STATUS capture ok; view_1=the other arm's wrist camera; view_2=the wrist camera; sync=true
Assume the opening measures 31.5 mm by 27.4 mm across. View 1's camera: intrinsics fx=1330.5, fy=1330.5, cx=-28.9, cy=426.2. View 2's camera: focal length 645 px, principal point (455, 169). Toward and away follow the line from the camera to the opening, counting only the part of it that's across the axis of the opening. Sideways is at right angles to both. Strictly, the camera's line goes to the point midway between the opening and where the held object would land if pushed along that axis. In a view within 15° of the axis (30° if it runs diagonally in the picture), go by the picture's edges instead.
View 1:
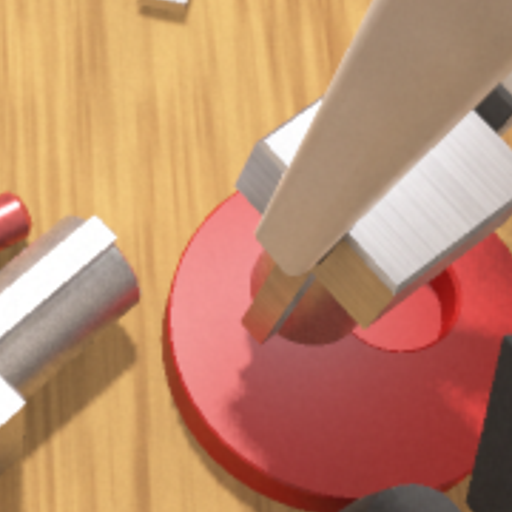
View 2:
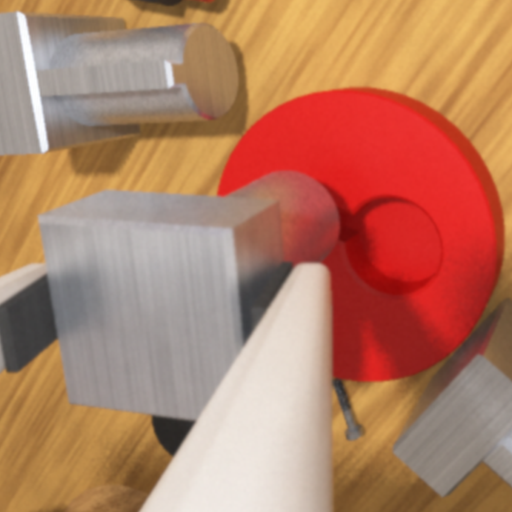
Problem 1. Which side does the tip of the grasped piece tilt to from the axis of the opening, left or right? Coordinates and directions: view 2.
left
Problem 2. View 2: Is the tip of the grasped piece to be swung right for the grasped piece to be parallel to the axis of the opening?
yes
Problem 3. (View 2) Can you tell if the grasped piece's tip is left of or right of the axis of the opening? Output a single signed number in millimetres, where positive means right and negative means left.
-21.4
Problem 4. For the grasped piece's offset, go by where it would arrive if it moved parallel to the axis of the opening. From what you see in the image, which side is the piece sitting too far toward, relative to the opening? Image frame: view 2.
The left
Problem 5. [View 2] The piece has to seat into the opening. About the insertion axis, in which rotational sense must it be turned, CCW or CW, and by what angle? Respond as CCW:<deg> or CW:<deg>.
CW:18
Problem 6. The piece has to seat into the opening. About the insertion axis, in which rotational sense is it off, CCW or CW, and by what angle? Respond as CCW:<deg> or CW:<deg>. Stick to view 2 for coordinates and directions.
CCW:18
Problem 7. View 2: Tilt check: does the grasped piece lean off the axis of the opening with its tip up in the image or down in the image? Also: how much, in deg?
up, 3°
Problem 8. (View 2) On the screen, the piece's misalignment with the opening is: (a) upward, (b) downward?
(a) upward
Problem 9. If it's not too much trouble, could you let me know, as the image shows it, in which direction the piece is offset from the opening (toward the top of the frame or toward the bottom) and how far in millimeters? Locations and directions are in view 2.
Toward the top of the frame, 10.1 mm
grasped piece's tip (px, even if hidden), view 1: (307, 291)
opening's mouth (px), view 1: (396, 292)
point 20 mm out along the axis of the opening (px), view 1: (422, 253)
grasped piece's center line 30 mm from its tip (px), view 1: (351, 230)
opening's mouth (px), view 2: (390, 247)
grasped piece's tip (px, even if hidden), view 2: (293, 218)
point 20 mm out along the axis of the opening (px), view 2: (362, 272)
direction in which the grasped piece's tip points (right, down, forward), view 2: [0.20, -0.24, 0.95]
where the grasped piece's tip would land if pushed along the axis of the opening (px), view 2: (316, 206)
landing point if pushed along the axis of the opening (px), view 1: (295, 315)
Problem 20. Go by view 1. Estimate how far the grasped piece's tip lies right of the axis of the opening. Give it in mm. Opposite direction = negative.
-16.6
